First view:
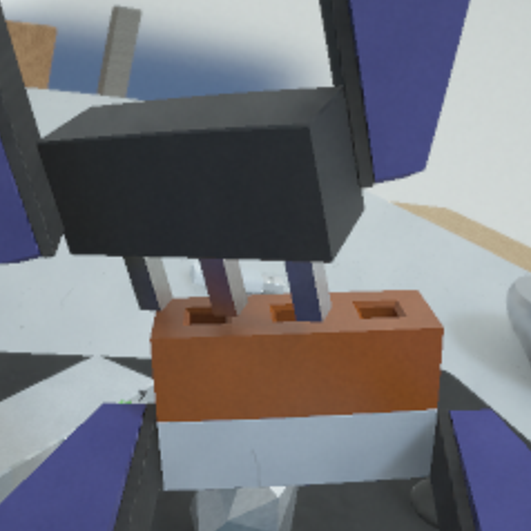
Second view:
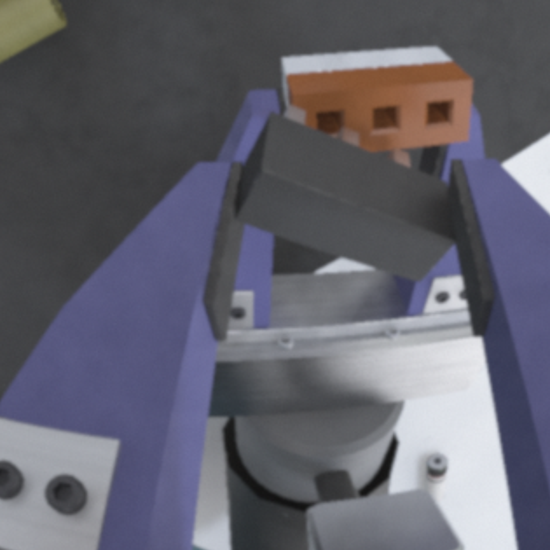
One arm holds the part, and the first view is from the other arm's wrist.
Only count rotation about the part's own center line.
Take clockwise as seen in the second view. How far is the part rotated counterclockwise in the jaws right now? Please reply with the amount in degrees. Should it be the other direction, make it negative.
-28
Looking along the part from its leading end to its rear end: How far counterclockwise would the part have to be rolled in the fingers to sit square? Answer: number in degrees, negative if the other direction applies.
-28
